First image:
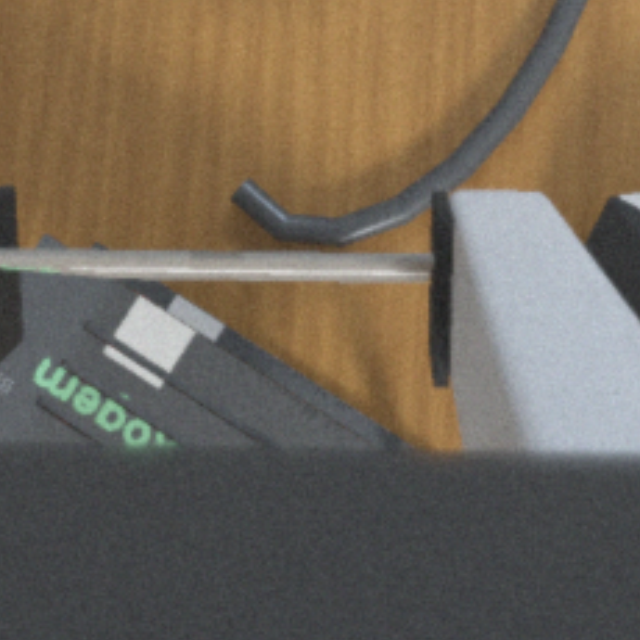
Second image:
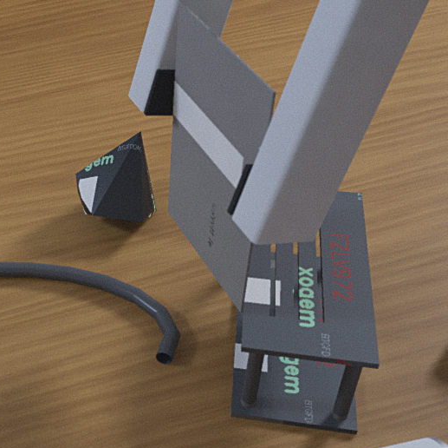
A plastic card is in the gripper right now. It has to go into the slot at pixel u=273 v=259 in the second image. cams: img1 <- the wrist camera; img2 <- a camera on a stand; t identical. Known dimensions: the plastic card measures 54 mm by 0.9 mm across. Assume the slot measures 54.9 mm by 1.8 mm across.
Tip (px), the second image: (202, 259)
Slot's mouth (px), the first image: (217, 410)
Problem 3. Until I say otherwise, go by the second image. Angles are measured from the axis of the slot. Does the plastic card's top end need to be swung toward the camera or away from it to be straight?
The top end needs to be swung away from the camera.
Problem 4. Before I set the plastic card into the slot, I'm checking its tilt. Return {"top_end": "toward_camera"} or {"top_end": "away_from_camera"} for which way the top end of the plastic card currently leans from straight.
{"top_end": "toward_camera"}
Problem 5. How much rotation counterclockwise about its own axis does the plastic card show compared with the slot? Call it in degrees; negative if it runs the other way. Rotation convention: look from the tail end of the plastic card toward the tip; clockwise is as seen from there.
31.7
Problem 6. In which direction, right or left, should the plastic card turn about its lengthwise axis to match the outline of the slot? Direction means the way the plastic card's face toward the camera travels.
Left
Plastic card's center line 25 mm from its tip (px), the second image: (208, 205)
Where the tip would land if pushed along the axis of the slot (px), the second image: (202, 260)
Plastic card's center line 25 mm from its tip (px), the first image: (248, 273)
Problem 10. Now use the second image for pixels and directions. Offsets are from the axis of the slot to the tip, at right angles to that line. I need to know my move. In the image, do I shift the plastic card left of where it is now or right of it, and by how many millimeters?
Right of it, 23.8 mm
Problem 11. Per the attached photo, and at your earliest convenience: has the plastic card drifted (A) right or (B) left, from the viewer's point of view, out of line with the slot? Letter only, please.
B
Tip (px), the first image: (270, 278)
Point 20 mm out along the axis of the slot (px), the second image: (280, 215)
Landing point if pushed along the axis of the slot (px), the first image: (270, 278)
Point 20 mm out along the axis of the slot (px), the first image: (197, 424)
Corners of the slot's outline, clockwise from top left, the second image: (271, 209), (276, 210), (275, 315), (269, 314)
